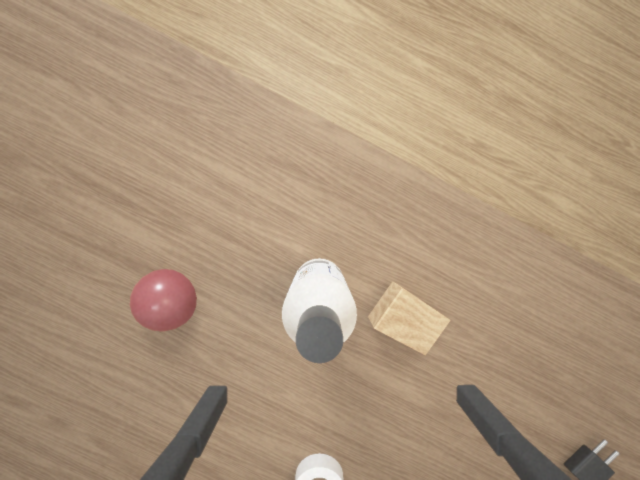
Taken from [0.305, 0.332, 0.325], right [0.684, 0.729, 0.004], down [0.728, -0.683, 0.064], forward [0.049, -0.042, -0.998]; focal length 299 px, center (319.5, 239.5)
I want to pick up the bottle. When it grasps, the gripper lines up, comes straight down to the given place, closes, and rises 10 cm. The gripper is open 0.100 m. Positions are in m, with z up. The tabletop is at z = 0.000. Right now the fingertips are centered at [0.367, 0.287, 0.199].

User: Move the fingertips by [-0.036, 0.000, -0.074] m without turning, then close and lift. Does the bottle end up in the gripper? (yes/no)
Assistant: no

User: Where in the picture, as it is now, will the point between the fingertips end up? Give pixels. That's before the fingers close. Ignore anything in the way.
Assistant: [297, 294]

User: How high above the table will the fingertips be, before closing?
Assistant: 0.125 m
